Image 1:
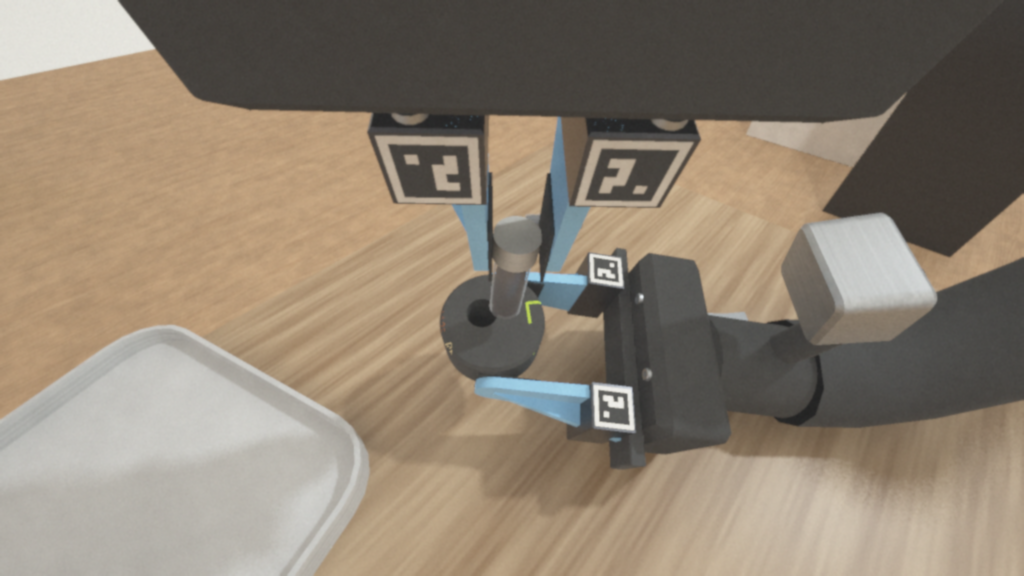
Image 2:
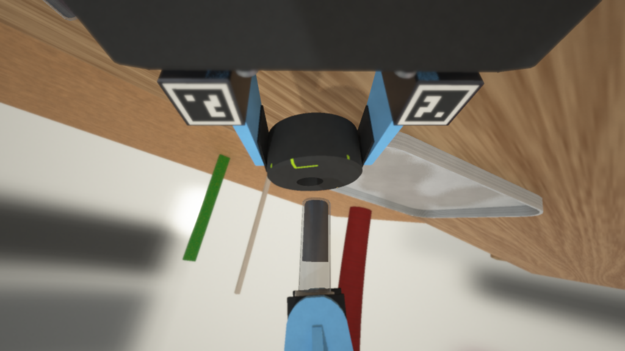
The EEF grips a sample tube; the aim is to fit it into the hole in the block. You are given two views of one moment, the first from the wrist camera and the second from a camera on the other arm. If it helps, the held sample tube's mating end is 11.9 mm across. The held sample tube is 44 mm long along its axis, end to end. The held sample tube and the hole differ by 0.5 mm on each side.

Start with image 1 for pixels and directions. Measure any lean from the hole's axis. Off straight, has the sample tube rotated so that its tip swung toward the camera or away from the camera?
Toward the camera
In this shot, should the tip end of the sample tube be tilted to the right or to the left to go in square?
It should be tilted to the right.
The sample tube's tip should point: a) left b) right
b
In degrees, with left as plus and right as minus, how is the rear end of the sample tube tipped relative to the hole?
-3°
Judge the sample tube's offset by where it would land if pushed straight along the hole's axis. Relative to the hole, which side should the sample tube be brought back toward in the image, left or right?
Left
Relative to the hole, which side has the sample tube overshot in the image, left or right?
Right
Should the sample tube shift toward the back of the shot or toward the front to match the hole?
Toward the back
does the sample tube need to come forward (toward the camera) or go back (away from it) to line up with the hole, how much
back, 2.8 mm
